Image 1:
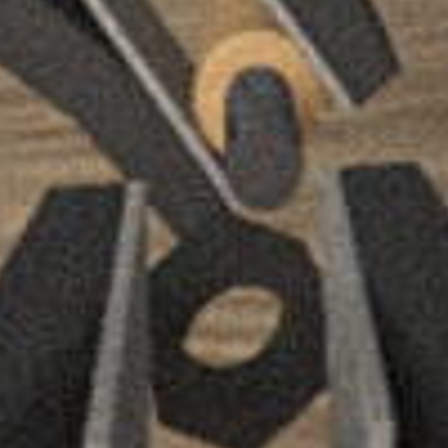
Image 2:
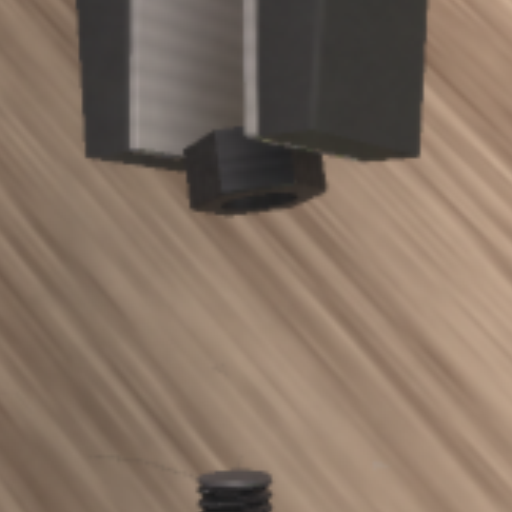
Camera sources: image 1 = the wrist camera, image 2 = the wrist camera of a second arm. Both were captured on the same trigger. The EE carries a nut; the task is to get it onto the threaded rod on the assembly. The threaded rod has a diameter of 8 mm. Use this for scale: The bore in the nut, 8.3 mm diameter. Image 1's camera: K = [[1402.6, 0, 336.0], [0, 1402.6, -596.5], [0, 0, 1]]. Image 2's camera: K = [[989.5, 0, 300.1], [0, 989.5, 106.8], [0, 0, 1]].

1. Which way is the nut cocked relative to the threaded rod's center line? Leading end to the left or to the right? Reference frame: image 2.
right
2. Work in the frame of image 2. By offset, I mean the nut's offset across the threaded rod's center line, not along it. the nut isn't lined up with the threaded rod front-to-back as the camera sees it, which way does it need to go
back, away from the camera
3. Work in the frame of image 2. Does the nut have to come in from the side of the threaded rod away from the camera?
No
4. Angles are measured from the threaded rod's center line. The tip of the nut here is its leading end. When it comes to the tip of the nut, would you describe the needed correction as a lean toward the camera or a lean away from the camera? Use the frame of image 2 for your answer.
Away
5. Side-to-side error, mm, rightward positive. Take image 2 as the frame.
2.9 mm
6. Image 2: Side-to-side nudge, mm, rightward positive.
-2.9 mm
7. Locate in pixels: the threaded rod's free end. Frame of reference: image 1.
(264, 170)
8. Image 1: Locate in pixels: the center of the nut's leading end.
(227, 306)
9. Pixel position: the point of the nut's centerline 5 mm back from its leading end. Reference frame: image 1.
(238, 338)
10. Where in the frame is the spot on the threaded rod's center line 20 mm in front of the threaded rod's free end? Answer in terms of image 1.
(271, 260)
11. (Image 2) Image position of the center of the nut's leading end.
(259, 202)
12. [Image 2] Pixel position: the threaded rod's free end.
(234, 475)
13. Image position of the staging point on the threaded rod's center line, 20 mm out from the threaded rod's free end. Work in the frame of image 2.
(232, 279)
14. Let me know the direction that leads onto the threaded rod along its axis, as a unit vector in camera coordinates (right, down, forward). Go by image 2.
[0.02, 0.98, -0.19]
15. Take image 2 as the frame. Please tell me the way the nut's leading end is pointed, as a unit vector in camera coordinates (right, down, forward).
[0.14, 0.95, -0.27]
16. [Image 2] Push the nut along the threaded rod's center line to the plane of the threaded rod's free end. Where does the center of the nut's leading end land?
(263, 478)
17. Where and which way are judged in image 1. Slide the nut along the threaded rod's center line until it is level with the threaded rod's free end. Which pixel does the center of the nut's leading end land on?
(226, 170)
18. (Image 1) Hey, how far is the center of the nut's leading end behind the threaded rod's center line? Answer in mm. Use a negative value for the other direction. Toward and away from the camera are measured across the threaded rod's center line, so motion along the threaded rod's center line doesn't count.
-0.3
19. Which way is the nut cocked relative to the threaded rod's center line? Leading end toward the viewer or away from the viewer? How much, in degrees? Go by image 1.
toward, 1.3°
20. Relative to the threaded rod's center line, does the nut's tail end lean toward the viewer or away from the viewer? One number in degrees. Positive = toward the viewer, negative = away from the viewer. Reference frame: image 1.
-1.3
